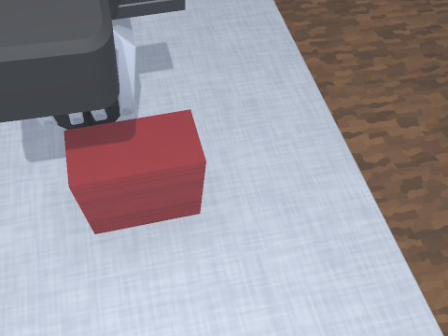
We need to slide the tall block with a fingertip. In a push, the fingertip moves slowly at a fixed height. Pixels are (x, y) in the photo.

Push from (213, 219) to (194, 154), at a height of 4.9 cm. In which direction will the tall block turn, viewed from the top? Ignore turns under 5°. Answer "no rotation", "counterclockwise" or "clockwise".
counterclockwise
